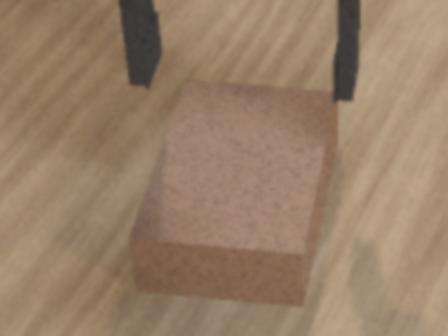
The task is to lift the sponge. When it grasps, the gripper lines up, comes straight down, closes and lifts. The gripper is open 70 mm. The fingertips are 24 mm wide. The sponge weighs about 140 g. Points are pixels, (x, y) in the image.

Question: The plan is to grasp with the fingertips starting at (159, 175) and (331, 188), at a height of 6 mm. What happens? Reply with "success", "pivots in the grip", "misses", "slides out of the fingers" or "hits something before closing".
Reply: success
